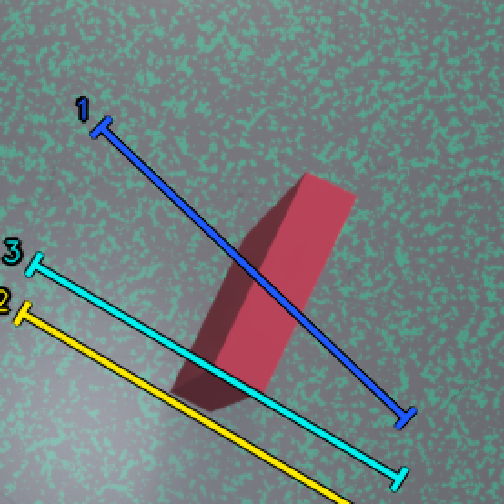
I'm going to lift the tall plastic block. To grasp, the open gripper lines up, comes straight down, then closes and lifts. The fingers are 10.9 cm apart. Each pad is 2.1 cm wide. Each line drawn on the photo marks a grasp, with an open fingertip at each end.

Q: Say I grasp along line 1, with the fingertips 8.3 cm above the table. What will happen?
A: It's held firmly, and lifts cleanly.
